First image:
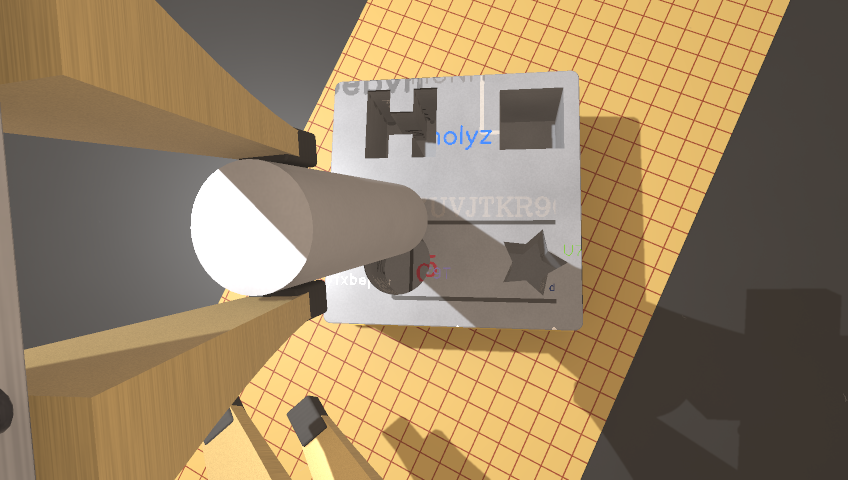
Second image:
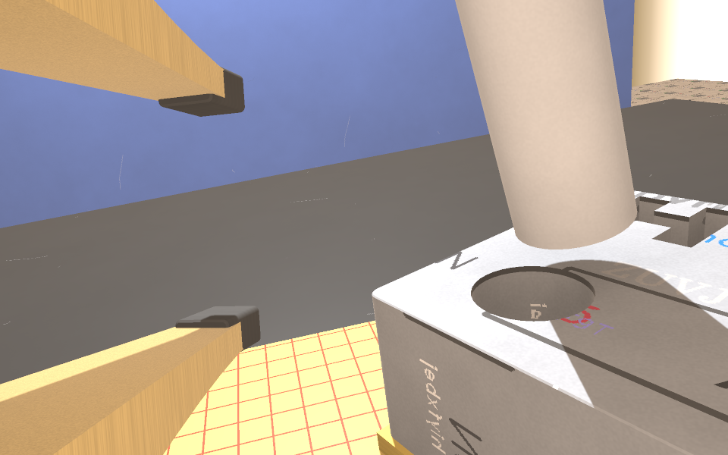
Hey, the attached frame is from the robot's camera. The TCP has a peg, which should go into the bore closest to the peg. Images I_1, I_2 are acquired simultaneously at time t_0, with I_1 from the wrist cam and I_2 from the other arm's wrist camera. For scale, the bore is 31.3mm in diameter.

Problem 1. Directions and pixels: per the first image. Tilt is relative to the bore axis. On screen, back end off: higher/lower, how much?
Lower, 11°
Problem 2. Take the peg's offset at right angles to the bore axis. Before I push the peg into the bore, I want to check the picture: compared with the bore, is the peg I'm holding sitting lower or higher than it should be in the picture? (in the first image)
higher
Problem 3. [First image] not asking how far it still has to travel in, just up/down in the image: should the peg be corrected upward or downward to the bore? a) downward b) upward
a
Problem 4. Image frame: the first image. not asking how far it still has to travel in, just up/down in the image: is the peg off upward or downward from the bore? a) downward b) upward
b
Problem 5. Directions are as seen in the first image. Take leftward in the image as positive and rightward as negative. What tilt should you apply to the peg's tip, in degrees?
5°
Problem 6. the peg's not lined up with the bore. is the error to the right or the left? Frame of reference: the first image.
to the right
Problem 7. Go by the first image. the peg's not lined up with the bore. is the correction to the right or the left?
to the left
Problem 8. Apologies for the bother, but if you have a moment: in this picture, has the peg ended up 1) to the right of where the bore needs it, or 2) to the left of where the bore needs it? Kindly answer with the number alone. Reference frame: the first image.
1
